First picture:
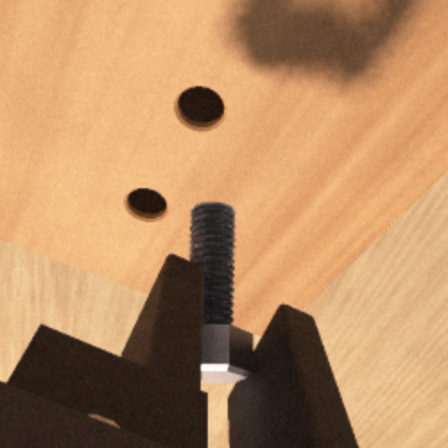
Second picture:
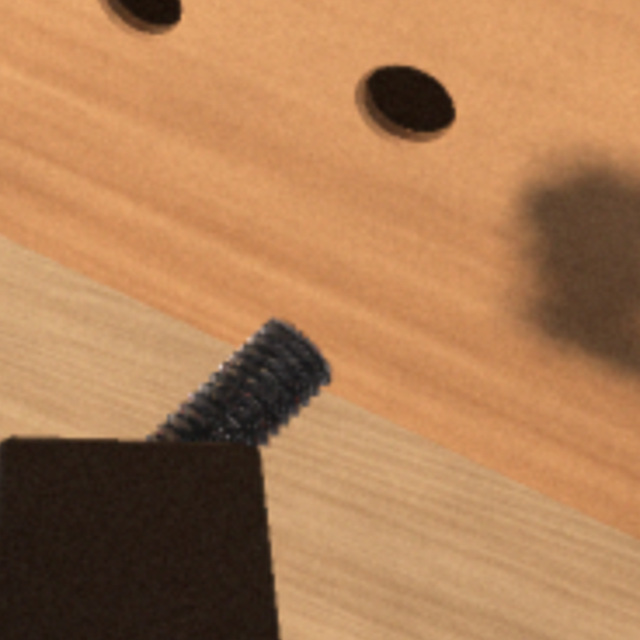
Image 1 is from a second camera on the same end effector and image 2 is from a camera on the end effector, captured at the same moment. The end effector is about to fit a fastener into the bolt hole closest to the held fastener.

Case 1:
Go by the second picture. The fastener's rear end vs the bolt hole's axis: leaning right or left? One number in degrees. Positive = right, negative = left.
-15
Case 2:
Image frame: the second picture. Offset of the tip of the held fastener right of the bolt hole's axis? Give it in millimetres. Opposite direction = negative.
2.6
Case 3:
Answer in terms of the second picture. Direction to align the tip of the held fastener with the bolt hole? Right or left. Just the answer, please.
left
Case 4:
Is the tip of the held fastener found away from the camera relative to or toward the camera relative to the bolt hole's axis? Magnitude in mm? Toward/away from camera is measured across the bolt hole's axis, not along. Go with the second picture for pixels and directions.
away, 4.8 mm
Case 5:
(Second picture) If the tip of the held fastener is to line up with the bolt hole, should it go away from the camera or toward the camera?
toward
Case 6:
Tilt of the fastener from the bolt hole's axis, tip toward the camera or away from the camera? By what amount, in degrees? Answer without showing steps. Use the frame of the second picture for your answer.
toward, 16 degrees
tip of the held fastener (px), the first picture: (213, 210)
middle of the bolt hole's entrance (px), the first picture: (200, 109)
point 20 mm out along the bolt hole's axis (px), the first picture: (187, 176)
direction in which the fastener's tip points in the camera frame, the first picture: [0.03, -0.96, 0.26]
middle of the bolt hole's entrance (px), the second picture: (406, 108)
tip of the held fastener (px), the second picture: (301, 348)
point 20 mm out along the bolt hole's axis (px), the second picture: (326, 244)
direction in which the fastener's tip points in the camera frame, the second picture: [0.72, -0.63, 0.29]
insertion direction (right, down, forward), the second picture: [0.48, -0.65, 0.58]
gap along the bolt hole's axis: 27.8 mm
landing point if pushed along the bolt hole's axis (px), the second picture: (412, 150)
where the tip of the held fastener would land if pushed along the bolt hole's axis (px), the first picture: (227, 113)
